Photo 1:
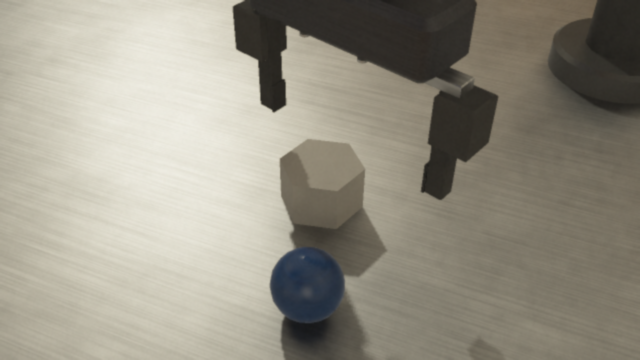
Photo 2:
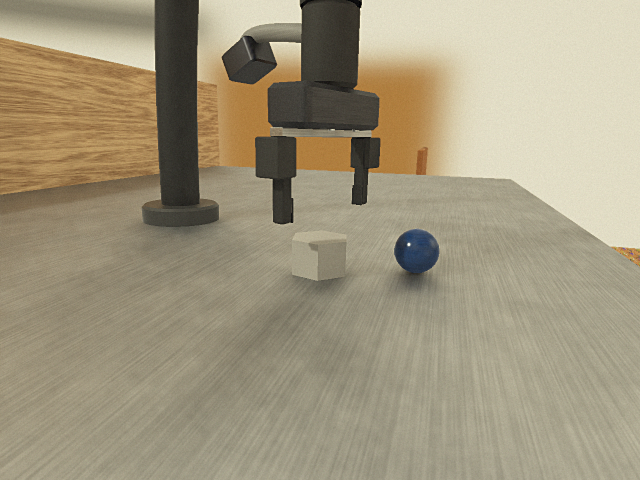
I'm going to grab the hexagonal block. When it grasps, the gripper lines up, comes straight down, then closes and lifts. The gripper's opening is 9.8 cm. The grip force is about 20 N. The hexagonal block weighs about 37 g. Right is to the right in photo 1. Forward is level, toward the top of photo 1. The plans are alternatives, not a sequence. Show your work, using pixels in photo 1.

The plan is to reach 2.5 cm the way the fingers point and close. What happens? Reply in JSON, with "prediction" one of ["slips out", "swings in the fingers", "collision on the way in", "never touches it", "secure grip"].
Open fingertips: (281, 145) and (420, 224)
Their height above the table: 2.0 cm
Way in: clear.
The fingers overlap it by 0.8 cm from their tips.
Width at the pads: 4.1 cm
Once gripped, the pads press on it head-on.
Weight: about 37 g
Center of mass: (321, 182), 0.4 cm horizontally from the middle of where it's gripped
The pads can hold that.
Answer: {"prediction": "secure grip"}

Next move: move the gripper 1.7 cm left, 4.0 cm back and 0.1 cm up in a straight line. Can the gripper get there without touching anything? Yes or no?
Path of the gripper's tip: (348, 145) to (314, 195)
Height above the table: 4.5 cm to 4.6 cm
Nothing is in the way.
Answer: Yes

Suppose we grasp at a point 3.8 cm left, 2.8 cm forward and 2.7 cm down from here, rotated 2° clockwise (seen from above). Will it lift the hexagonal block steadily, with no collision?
Open fingertips: (224, 117) and (343, 190)
Their height above the table: 1.8 cm
Way in: a finger hits the hexagonal block at (350, 173).
Answer: No

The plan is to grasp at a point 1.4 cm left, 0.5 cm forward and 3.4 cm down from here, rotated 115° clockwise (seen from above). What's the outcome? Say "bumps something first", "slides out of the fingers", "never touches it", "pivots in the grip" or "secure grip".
Open fingertips: (237, 212) and (398, 167)
Their height above the table: 1.1 cm
Way in: clear.
The fingers overlap it by 1.7 cm from their tips.
Width at the pads: 4.1 cm
Once gripped, the pads press on it head-on.
Weight: about 37 g
Center of mass: (321, 182), 0.1 cm horizontally from the middle of where it's gripped
The pads can hold that.
Answer: secure grip

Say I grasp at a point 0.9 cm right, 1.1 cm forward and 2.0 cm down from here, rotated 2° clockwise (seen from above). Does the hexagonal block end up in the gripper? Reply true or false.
Open fingertips: (298, 125) and (434, 202)
Their height above the table: 2.5 cm
Way in: clear.
The fingers overlap it by 0.2 cm from their tips.
They meet a corner or a slope.
That's too steep for friction to hold.
Answer: false
